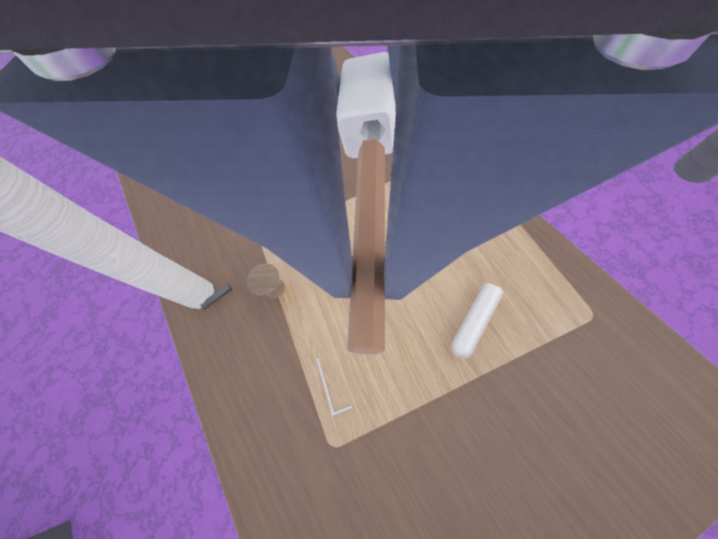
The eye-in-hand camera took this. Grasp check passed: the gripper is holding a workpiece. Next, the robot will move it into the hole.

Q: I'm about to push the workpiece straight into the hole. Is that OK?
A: Yes. It's lined up and straight, so slide it straight in.
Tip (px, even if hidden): (371, 148)
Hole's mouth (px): (372, 130)
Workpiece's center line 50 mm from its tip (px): (368, 246)
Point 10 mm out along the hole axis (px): (371, 146)
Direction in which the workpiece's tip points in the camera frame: [0.04, -0.91, 0.42]
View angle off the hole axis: 38 deg
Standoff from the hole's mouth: 11.1 mm
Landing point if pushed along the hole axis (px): (372, 131)
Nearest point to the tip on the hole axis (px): (371, 148)
